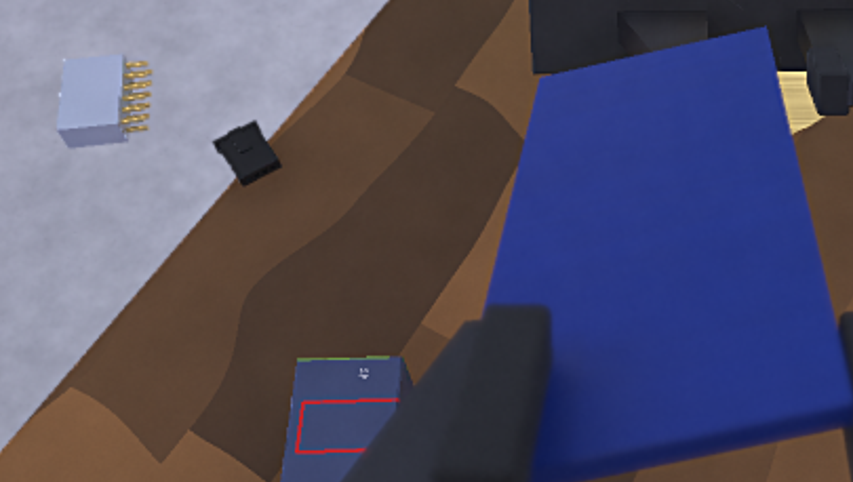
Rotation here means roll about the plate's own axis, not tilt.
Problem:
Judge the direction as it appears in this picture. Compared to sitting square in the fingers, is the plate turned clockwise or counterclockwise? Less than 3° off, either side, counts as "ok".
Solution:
counterclockwise

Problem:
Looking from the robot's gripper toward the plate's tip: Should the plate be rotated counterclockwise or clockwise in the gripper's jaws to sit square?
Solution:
clockwise

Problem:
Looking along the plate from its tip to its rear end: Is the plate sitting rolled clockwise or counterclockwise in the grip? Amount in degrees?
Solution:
14° clockwise

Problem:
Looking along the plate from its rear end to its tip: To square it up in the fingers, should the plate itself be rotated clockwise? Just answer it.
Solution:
yes
